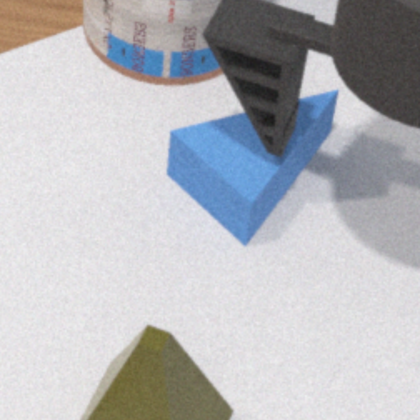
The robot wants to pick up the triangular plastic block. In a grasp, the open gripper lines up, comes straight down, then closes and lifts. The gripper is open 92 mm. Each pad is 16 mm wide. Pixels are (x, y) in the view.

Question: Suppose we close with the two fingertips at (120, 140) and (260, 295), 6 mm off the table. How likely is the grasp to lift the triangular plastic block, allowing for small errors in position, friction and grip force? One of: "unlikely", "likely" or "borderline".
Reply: borderline
